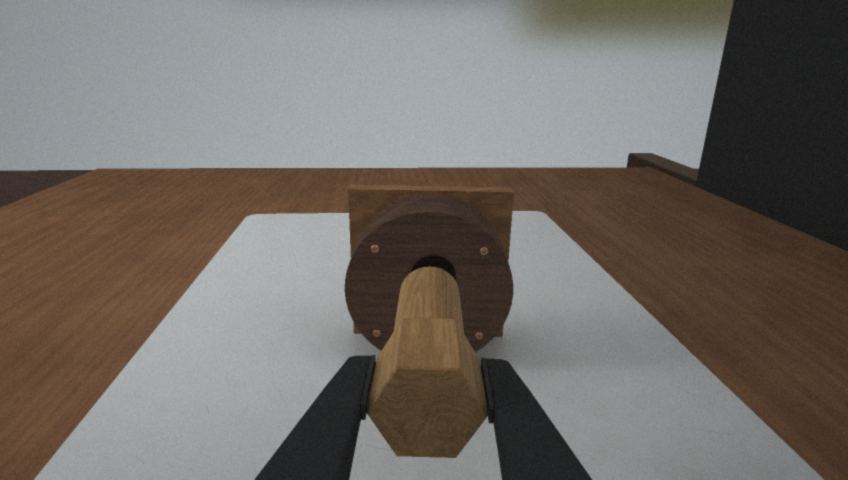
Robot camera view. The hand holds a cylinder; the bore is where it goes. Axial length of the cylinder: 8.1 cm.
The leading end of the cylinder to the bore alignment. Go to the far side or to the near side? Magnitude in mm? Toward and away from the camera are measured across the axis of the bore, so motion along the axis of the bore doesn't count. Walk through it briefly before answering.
Tip at (429, 294), bore at (433, 278)
Gap along the axis ≈ 58.7 mm
Pushed straight in, it lands at (430, 245)
Its miss has a component of 32.9 px to the near side
Scale that way ≈ 1.71 px/mm
Offset = 32.9 / 1.71 = 19.2 mm
=> far side, 19.2 mm

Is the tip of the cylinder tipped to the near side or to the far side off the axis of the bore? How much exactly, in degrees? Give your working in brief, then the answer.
If it were straight, the cylinder would be seen about 26° from end-on
It's seen about 24° from end-on
Its back end leans 26 - 24 = 2° to the near side, so its tip points to the far side
=> far side, 2 degrees
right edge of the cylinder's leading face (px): (459, 294)
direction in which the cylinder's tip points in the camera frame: [0.02, -0.31, 0.95]
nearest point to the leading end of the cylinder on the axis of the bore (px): (433, 334)
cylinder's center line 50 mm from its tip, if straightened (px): (428, 361)
